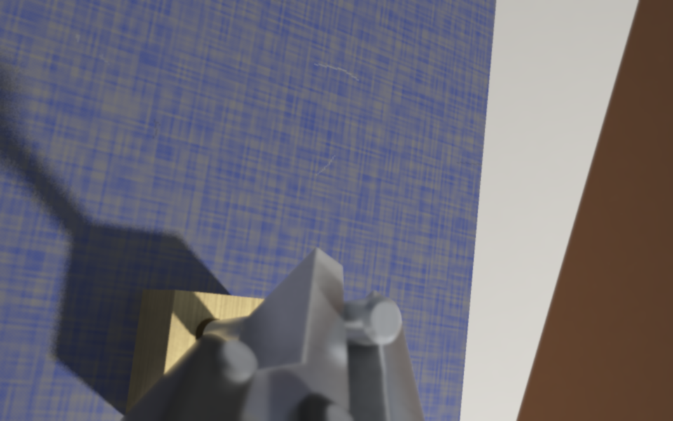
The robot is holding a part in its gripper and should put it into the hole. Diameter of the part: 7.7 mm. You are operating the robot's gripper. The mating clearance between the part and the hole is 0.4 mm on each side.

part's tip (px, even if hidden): (216, 335)
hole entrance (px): (211, 334)
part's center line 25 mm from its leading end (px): (254, 331)
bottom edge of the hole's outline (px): (207, 350)
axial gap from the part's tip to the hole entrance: 4 mm
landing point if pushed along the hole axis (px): (211, 334)
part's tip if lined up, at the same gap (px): (216, 335)
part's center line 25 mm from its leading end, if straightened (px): (254, 342)
